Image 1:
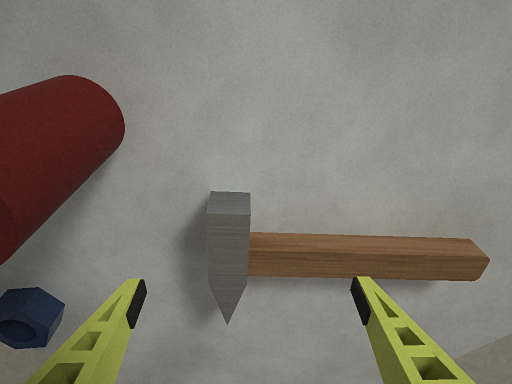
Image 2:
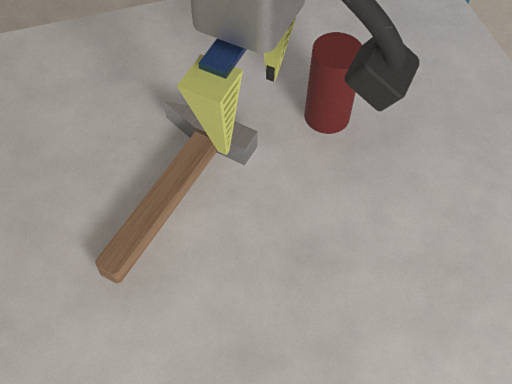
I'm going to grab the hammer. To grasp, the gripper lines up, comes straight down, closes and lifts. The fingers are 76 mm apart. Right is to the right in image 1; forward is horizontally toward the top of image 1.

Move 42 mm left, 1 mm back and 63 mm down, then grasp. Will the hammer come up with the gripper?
No

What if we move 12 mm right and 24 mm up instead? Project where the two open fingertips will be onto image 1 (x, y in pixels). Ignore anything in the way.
[162, 345] and [412, 341]

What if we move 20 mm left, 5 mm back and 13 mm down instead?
[109, 271] and [292, 269]

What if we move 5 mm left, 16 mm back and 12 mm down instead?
[148, 291] and [325, 289]

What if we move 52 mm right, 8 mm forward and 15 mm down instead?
[284, 240] and [471, 239]
